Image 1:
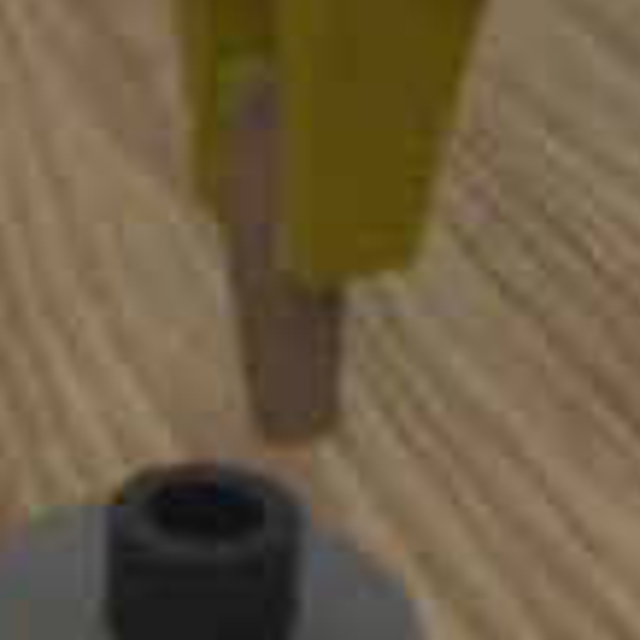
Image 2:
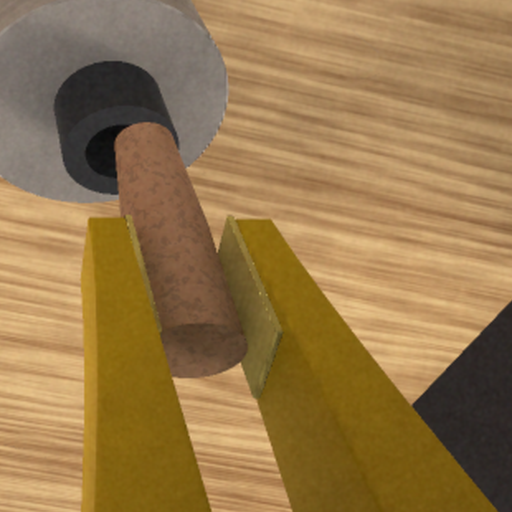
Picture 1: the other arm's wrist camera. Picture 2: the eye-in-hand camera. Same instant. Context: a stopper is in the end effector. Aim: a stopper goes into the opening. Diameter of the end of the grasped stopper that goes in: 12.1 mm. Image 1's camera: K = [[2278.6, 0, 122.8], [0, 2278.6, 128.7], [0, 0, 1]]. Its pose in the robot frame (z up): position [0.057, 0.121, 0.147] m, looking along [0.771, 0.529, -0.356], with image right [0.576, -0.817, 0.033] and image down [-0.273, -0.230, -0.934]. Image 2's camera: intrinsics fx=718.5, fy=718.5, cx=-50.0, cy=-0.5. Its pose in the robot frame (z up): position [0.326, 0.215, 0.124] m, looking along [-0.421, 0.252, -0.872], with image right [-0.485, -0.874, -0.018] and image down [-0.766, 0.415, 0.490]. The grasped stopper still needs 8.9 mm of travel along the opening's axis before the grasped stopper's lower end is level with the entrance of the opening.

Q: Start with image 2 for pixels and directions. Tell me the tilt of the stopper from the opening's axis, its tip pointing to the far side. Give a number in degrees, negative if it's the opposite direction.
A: -5

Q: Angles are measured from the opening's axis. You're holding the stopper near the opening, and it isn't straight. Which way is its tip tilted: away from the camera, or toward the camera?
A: toward

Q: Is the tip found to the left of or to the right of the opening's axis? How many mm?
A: right, 4.2 mm

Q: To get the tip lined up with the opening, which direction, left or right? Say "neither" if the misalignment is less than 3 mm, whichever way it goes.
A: left

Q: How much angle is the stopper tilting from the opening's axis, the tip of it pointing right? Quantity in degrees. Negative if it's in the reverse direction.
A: +3

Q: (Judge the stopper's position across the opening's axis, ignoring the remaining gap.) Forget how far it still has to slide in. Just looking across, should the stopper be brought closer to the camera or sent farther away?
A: farther away

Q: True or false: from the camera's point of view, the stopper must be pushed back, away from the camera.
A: True
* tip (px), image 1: [295, 423]
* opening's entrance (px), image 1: [205, 510]
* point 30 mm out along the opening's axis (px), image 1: [219, 249]
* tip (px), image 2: [143, 142]
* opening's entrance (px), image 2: [120, 151]
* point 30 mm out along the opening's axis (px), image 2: [159, 293]
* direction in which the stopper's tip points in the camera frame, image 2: [0.04, -0.58, 0.81]
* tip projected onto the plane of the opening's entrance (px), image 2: [132, 108]
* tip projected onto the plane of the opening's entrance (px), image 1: [290, 496]

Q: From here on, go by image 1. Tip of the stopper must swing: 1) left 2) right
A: 1

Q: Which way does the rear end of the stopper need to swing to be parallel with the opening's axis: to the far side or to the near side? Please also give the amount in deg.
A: far side, 2°

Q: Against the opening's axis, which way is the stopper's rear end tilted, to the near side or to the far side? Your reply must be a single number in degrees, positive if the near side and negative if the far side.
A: +2
